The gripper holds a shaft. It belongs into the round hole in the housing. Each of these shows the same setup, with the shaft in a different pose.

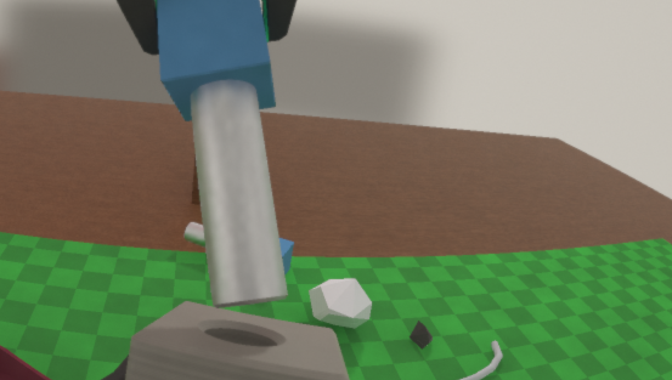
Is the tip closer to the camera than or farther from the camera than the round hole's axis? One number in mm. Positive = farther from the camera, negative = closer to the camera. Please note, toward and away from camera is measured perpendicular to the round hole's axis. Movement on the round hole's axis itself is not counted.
-1.7
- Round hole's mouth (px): [242, 332]
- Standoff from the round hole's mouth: 8.6 mm

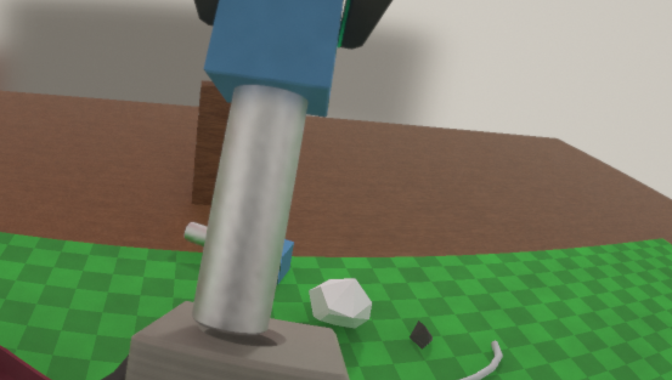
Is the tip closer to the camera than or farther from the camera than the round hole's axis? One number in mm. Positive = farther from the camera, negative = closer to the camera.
-5.0
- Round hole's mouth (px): [242, 332]
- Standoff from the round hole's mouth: 2.7 mm

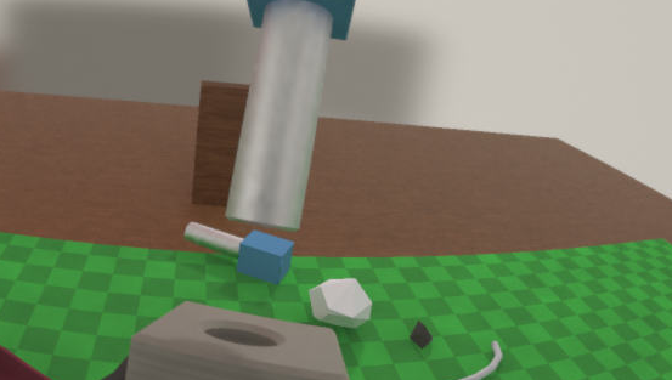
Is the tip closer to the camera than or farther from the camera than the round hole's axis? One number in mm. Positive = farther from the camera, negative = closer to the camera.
0.0
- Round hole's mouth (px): [242, 332]
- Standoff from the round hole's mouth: 29.6 mm

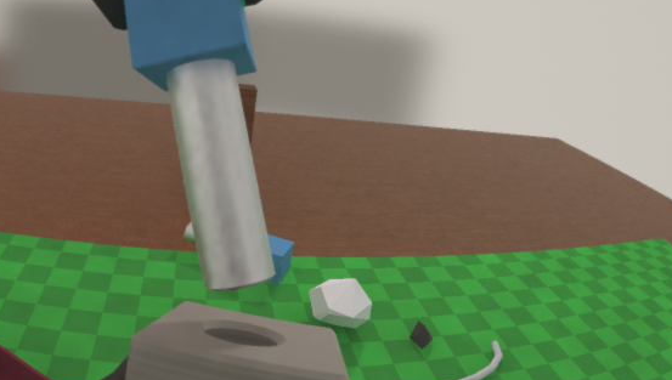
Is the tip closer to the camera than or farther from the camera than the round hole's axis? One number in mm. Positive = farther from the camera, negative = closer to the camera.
4.7
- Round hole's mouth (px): [242, 332]
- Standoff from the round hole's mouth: 12.7 mm

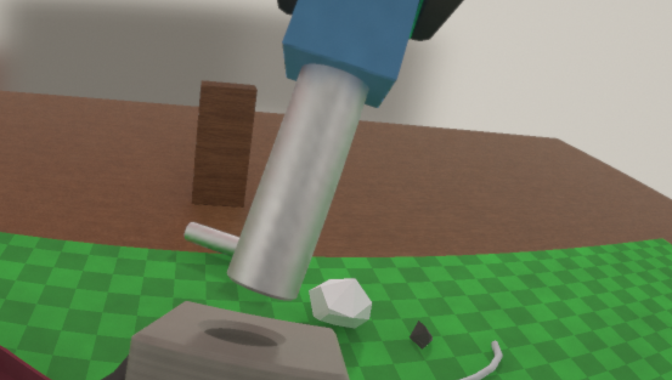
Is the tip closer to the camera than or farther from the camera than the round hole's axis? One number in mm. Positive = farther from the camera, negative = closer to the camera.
0.9
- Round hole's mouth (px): [242, 332]
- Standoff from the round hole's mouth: 12.9 mm

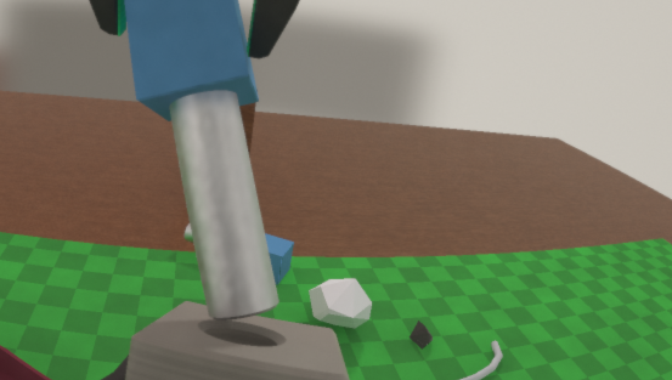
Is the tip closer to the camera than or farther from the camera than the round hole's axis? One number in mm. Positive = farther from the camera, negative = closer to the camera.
5.2
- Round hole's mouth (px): [242, 332]
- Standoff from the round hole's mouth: 4.8 mm

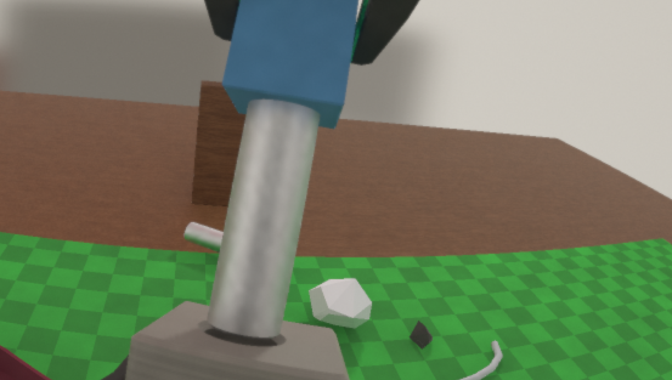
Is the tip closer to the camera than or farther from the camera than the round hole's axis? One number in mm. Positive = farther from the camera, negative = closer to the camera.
0.0
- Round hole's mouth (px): [242, 332]
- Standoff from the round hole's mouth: 1.0 mm

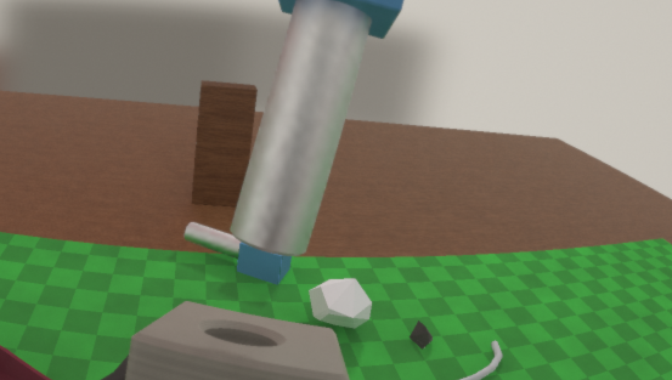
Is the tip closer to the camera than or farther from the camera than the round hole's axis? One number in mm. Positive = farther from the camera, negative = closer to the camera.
-6.3
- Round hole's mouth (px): [242, 332]
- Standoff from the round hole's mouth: 25.7 mm
